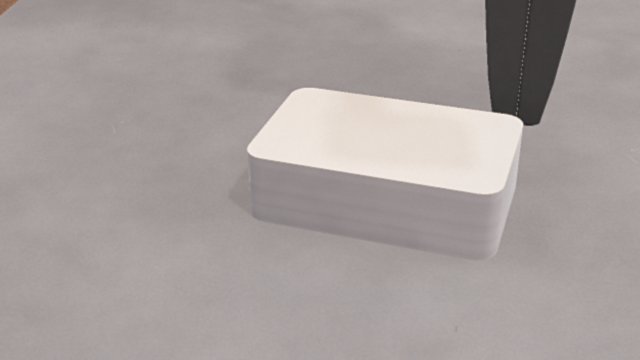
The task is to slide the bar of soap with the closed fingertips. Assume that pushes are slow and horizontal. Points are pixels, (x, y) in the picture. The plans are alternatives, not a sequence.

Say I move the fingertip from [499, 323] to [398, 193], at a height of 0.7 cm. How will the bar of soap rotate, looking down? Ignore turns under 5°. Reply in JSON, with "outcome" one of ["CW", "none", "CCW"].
{"outcome": "CCW"}

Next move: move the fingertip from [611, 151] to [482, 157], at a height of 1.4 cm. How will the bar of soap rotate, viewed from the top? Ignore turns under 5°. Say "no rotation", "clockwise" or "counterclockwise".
no rotation

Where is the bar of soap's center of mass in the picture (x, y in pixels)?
[386, 167]
